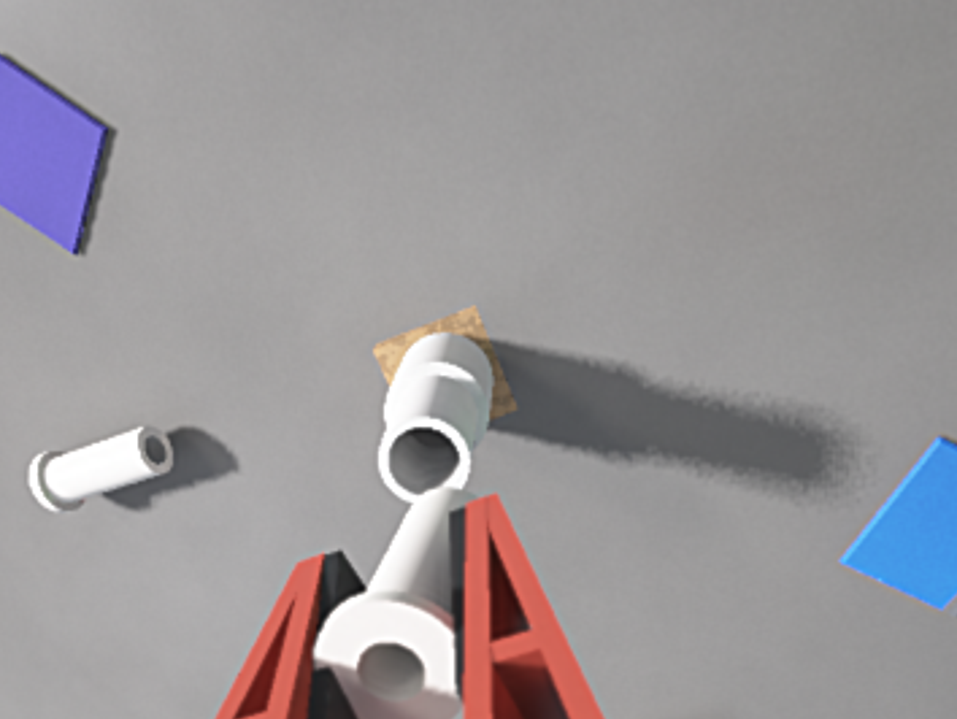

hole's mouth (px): (423, 462)
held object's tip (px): (451, 528)
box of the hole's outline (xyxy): [387, 426, 460, 496]
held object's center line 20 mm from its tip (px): (416, 610)
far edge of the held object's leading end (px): (442, 566)
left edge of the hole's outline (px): (387, 453)
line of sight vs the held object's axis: 26°
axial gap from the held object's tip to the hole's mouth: 30.0 mm
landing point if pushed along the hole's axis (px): (466, 441)
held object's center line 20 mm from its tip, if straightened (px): (436, 614)

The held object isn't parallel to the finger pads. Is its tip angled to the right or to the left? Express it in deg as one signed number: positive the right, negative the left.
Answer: 5

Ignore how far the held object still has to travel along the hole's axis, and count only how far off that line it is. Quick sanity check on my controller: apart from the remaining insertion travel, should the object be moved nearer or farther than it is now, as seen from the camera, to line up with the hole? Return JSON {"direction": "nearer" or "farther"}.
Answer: {"direction": "farther"}

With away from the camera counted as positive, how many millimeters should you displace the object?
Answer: 4.6 mm

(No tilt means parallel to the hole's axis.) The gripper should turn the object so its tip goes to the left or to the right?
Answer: So the tip goes to the left.
